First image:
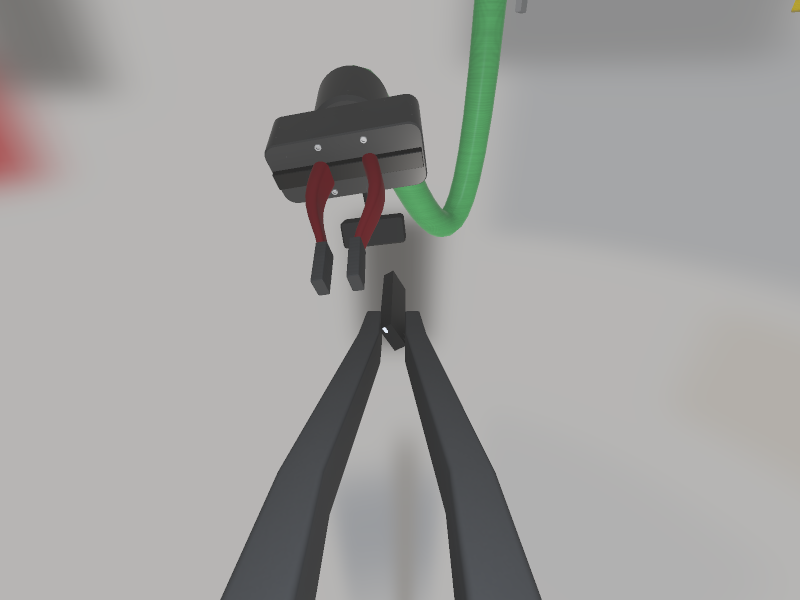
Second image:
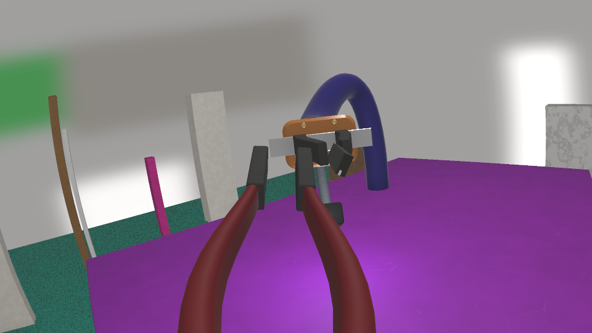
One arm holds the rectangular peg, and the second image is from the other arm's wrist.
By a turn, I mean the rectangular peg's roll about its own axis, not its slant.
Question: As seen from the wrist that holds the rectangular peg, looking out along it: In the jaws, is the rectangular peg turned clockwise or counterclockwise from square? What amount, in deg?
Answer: counterclockwise, 30°
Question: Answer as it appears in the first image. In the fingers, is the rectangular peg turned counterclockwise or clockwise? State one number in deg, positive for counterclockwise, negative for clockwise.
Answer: 30
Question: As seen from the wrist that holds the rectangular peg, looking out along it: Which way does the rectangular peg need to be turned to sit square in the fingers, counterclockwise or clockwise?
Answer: clockwise
